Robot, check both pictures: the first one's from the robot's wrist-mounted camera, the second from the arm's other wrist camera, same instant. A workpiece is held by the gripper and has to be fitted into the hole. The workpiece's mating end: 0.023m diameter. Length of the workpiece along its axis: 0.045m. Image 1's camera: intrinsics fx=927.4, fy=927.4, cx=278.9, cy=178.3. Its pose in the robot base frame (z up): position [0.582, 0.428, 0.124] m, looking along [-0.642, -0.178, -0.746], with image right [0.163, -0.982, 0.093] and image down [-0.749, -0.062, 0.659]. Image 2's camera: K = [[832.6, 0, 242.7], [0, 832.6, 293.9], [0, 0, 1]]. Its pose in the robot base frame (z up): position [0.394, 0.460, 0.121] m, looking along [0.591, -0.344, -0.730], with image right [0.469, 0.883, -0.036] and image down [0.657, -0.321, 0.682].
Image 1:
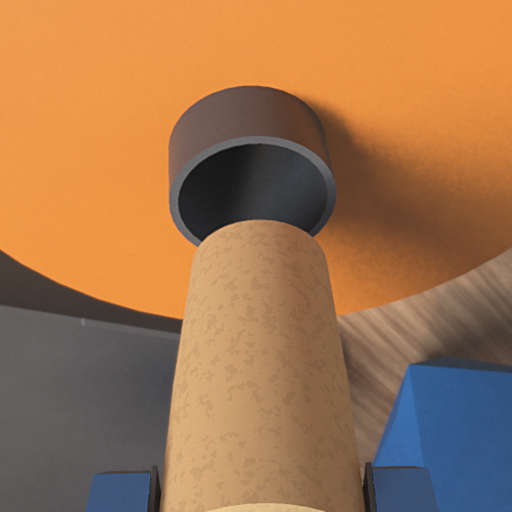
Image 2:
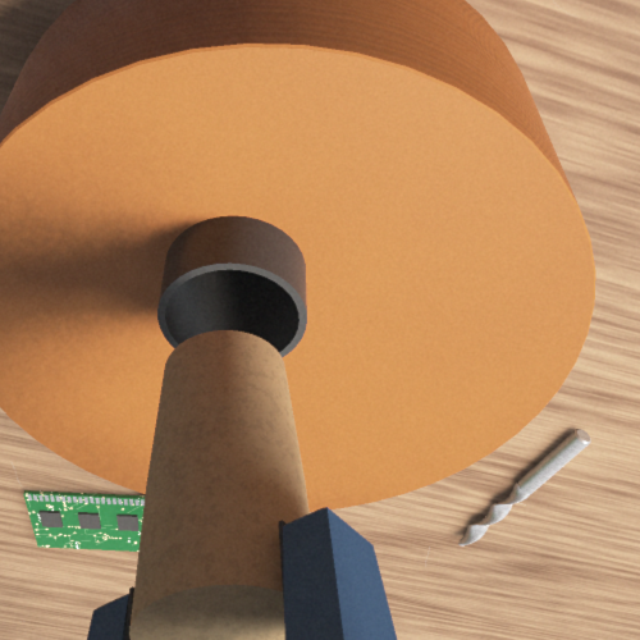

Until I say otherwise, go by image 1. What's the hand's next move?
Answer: Swing the workpiece's tail end 3.9 degrees to the right, pivoting on its tip. Shift the workpiece 1.0 mm nearer to the camera. Then slide it straight in.
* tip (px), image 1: [259, 268]
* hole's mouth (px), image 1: [253, 201]
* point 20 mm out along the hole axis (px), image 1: [263, 296]
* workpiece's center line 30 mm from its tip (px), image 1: [261, 444]
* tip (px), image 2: [224, 374]
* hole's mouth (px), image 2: [232, 319]
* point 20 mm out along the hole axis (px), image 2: [226, 407]
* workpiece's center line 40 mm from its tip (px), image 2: [227, 599]
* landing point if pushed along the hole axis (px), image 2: [228, 316]
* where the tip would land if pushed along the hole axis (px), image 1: [253, 206]
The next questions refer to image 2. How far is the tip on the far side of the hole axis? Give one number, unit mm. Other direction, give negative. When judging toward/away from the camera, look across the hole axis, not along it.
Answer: -0.8
